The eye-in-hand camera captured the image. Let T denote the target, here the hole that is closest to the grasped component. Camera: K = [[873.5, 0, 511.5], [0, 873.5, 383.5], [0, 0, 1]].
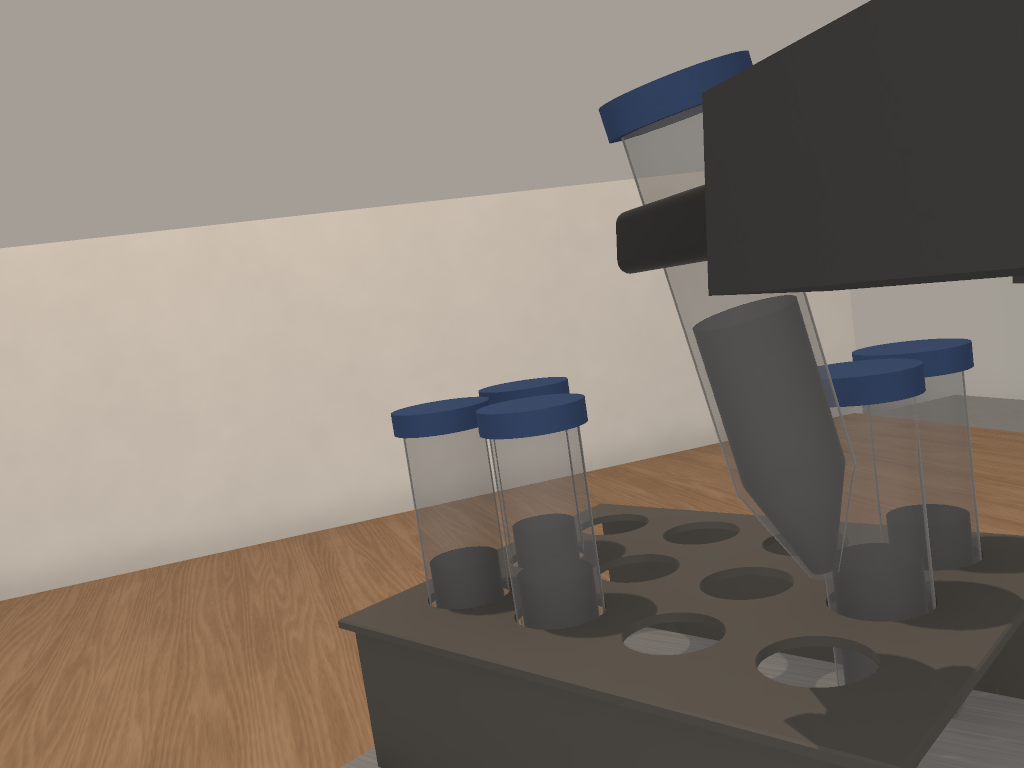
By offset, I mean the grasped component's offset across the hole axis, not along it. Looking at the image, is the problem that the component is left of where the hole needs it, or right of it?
It's right of it.
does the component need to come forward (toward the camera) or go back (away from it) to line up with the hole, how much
back, 3 mm
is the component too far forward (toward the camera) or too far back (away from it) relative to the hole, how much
too far forward, 3 mm
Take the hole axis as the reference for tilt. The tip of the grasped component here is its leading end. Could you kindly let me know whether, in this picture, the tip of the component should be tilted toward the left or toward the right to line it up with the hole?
The tip should be tilted toward the left.
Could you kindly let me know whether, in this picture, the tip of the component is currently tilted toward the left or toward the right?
The tip is tilted toward the right.
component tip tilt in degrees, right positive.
10
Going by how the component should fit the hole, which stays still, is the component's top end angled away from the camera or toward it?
The top end is angled 7 degrees toward the camera.
